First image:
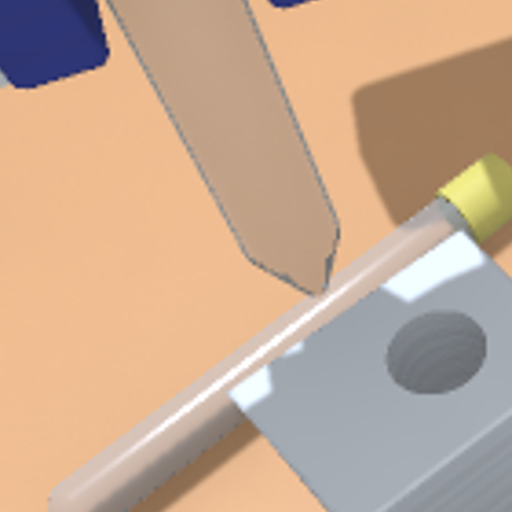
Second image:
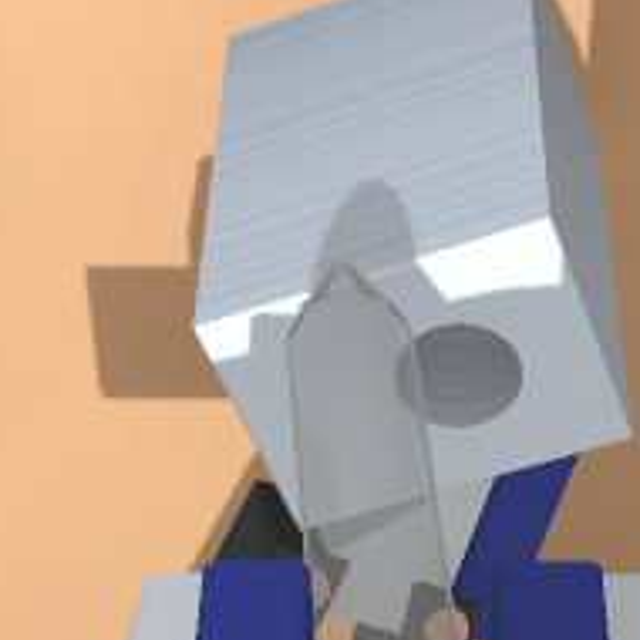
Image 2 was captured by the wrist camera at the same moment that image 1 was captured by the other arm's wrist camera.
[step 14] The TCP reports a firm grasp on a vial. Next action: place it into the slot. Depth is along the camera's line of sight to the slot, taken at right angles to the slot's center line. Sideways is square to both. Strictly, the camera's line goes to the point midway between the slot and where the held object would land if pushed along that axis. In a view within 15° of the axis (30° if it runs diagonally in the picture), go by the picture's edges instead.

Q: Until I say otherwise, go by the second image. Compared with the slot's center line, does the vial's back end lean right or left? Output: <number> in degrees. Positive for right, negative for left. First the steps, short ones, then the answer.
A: Tip at (341, 273)
30 mm back along its center line: (372, 538)
If it were straight, that would be at (332, 516)
The difference has a component of 40.1 px right
At about 14.22 px/mm, that's 40.1 / 14.22 = 2.8 mm
Its back end leans asin(2.8 / 30) = 5° that way, so its tip points left
So: 5
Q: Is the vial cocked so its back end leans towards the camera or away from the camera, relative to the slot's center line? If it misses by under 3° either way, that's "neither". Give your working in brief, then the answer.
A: If it were straight, the vial would be seen about 34° from end-on
It's seen about 38° from end-on
Its back end leans 38 - 34 = 4° away from the camera, so its tip points towards the camera
So: away
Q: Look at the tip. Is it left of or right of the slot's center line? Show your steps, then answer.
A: Tip at (341, 273), slot at (458, 376)
Gap along the axis ≈ 2.2 mm
Pushed straight in, it lands at (341, 258)
Its miss has a component of 116.8 px left
Scale that way ≈ 12.12 px/mm
Offset = 116.8 / 12.12 = 9.6 mm
So: left
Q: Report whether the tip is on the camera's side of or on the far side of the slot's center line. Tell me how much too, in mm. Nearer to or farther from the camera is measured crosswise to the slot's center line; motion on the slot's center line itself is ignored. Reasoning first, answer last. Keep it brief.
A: The second image: tip at (341, 273), slot at (458, 376)
The first image: tip at (316, 287), slot at (436, 352)
Let g be the gap along the axis, d the offset away from the second image's camera, and s the offset to the right in the second image
s ≈ -9.6 mm
In the second image it looks -8.5 mm out along the axis: 0.6 g + 0.8 d + 0.03 s = -8.5
In the first image it looks 11.3 mm out along the axis: 0.64 g - 0.76 d - 0.09 s = 11.3
Solving: g = 2.2 mm, d = -11.9 mm
So: 11.9 mm to the camera's side
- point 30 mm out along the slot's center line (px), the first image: (325, 139)
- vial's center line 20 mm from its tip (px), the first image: (252, 154)
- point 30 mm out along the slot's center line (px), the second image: (465, 619)
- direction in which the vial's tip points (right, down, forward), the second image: [-0.09, -0.73, 0.68]
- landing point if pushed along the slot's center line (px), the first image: (324, 300)
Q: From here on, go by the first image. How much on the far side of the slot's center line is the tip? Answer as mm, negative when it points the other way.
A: 13.2
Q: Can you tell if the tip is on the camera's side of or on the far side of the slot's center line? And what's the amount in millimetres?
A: 13.2 mm to the far side
